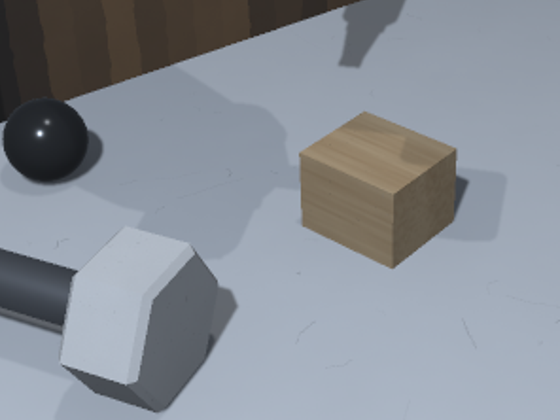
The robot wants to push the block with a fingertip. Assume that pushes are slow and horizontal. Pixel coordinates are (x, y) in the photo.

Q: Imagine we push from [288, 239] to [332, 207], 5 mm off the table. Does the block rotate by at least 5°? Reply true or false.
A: true
